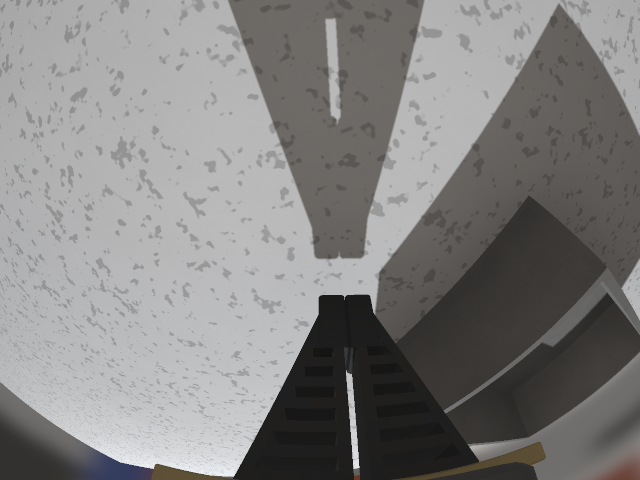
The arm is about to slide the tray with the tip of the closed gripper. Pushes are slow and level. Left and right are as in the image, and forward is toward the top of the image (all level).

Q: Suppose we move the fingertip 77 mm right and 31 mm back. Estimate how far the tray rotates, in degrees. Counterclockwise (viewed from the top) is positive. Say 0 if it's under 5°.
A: 0

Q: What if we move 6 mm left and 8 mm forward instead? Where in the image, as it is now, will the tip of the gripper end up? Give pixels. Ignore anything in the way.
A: [327, 294]

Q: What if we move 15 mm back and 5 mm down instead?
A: [340, 325]
